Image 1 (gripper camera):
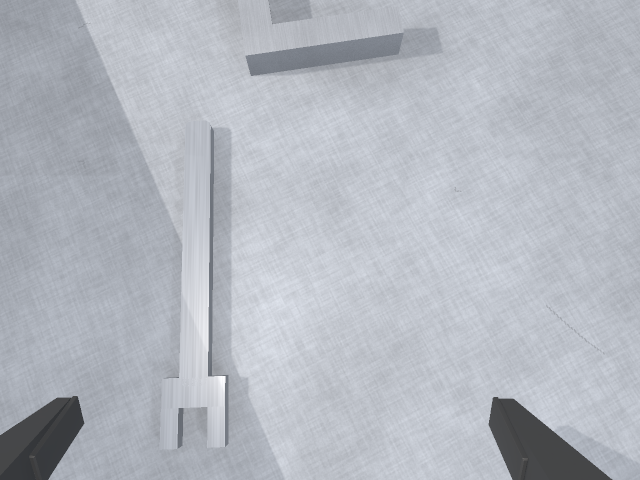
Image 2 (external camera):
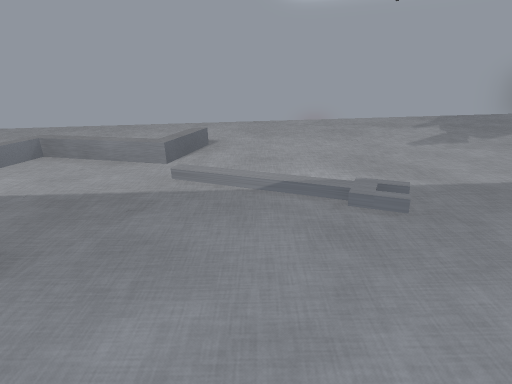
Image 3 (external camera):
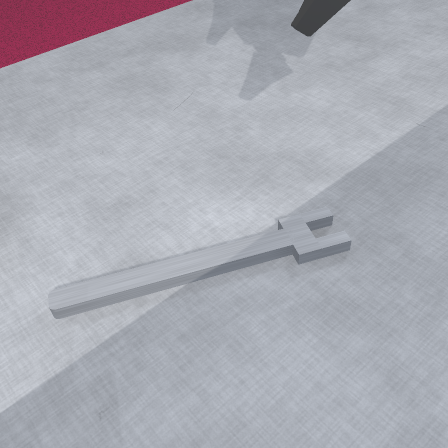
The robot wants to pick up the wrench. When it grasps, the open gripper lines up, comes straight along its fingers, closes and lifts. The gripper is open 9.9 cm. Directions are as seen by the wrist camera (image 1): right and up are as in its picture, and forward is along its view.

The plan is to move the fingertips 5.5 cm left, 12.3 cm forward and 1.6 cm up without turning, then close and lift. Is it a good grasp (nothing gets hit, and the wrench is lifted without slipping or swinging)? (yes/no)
no
